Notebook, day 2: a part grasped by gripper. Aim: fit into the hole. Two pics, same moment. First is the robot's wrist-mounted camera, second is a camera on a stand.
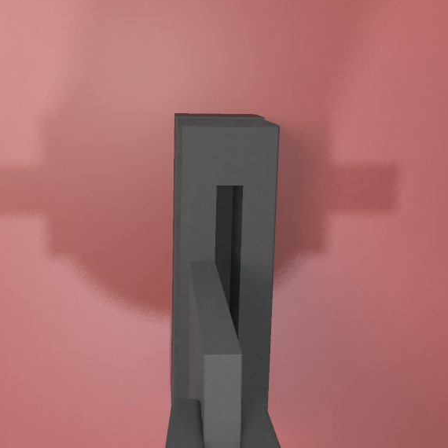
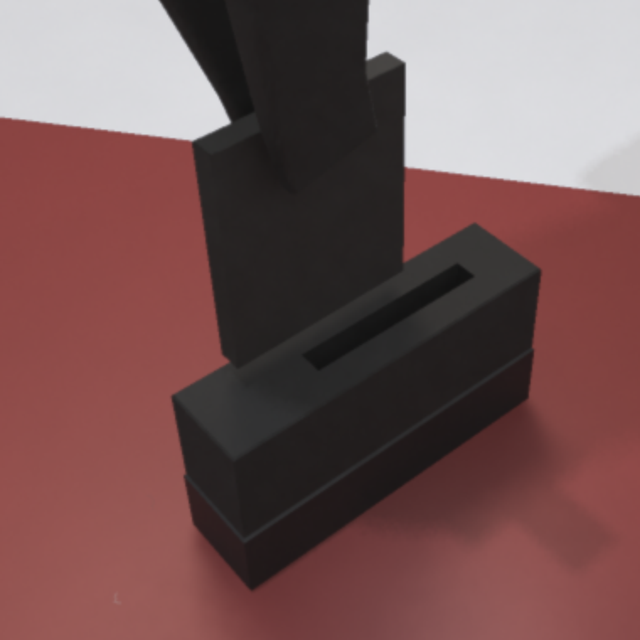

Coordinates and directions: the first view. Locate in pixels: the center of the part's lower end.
(201, 356)

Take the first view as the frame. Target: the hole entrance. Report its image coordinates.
(227, 281)

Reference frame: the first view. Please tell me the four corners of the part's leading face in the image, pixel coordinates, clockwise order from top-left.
(189, 261), (214, 261), (213, 445), (189, 446)

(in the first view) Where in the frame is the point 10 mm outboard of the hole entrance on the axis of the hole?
(230, 292)

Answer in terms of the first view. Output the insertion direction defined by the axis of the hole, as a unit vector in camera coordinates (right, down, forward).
[-0.02, -0.20, 0.98]

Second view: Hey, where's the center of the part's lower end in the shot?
(316, 311)

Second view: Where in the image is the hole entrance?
(391, 314)

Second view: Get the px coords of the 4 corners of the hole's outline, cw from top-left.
(301, 354), (457, 262), (475, 276), (318, 370)

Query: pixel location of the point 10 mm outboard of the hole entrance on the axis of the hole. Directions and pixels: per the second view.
(391, 284)

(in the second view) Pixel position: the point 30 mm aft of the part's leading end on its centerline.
(310, 214)

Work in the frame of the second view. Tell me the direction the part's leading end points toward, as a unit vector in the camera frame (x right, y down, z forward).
[0.00, 0.74, 0.67]

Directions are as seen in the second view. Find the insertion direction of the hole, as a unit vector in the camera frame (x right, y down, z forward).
[0.00, 0.74, 0.67]

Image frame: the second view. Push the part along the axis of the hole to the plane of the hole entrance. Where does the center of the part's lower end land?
(317, 332)

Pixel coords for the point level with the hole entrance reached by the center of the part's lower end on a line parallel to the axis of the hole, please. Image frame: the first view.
(200, 345)

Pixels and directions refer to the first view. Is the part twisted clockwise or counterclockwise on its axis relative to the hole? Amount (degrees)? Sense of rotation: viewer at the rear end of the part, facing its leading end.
counterclockwise, 0.9°

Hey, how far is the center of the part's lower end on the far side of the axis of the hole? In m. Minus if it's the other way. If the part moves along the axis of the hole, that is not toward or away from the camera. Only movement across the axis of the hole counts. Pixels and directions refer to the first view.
0.0159
